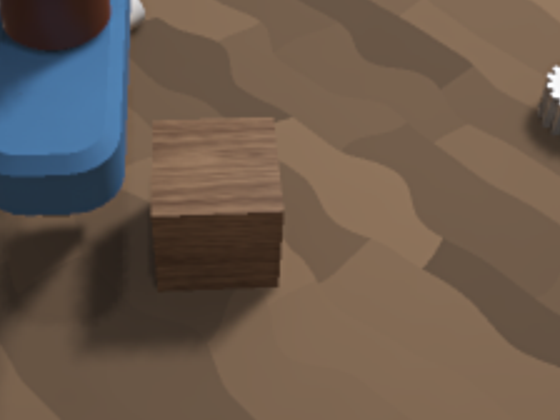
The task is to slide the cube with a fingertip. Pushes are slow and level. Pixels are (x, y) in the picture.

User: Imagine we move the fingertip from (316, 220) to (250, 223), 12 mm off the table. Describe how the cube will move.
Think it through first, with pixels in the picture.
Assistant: In the picture, it goes mostly left.
The center of mass is at (215, 204). Projected to the push's height, it's at (216, 225).
The push's line passes through the center of mass.
Pushing left, through the center of mass, slides it with almost no turn.
Answer: It slides along with almost no turn.
